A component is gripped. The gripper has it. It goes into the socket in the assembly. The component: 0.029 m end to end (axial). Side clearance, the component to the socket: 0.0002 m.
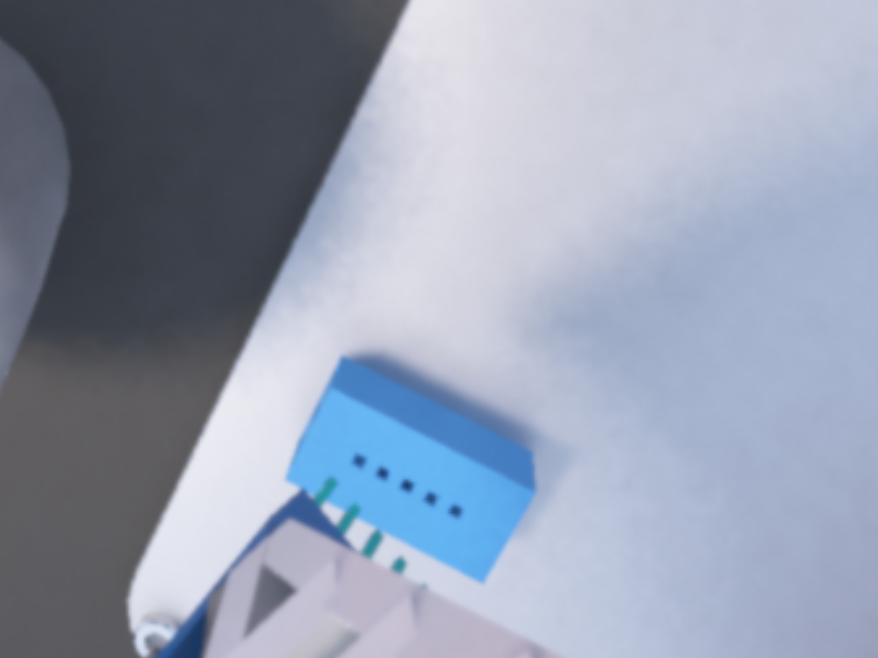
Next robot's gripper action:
Tilt the component's back end 10 deg right and 5 deg farther from the camera, pivoting on its leading end. Turn it 19 deg counterclockwise, as seen from its back end. Move the component 1.9 mm right and 7.6 mm farther from the camera. Then push it straight in.
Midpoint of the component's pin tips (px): (377, 535)
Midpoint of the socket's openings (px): (407, 486)
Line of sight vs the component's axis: 30 deg
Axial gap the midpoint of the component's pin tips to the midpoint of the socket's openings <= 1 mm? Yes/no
No
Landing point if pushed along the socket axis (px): (398, 410)
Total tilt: 11 deg
